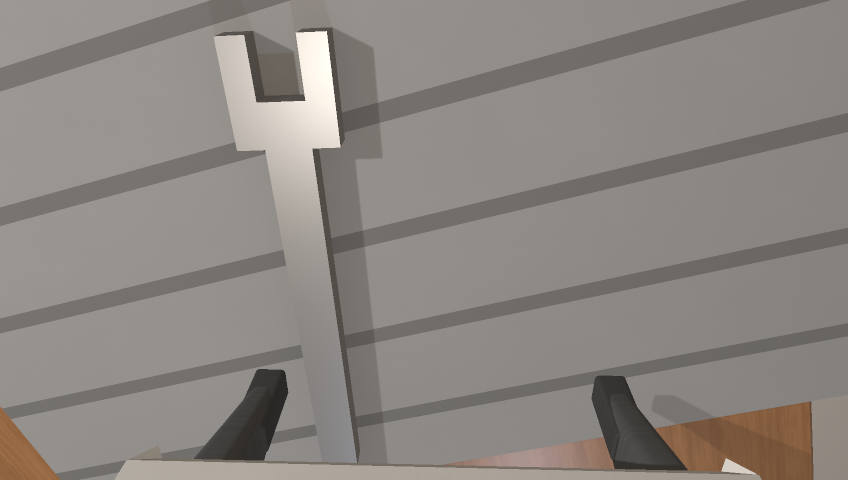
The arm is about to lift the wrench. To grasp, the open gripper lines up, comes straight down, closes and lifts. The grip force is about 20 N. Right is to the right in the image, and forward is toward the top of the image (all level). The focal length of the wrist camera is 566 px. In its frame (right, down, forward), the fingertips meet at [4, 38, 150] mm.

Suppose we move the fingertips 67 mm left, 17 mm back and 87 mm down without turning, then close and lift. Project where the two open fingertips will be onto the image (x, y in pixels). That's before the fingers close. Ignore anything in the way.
[184, 267] and [376, 270]

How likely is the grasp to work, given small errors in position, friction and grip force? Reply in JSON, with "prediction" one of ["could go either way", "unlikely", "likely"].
{"prediction": "likely"}

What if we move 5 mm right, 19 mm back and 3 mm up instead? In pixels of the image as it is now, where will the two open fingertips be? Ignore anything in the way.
[311, 442] and [605, 449]

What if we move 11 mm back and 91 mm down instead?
[343, 252] and [538, 255]

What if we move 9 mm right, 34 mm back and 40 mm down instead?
[351, 378] and [579, 383]

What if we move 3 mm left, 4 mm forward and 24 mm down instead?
[296, 315] and [565, 320]
